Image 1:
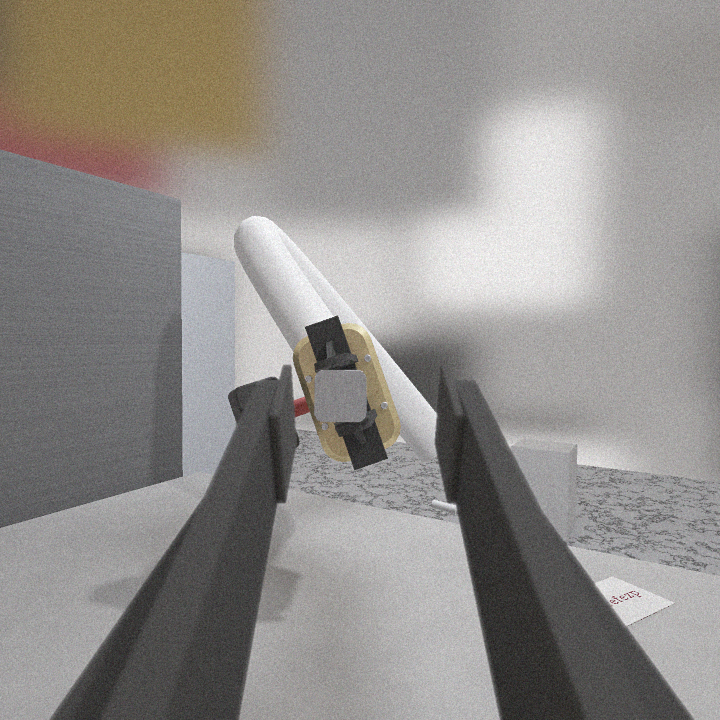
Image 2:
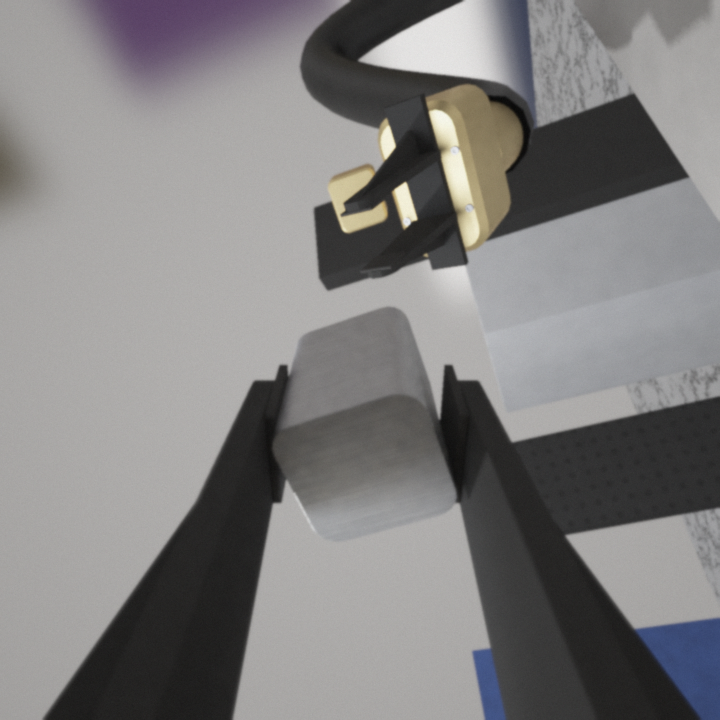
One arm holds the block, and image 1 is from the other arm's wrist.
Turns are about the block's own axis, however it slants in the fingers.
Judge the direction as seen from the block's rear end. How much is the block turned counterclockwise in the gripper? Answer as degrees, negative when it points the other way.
20
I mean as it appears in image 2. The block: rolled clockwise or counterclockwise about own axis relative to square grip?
counterclockwise
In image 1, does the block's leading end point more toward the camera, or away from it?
toward
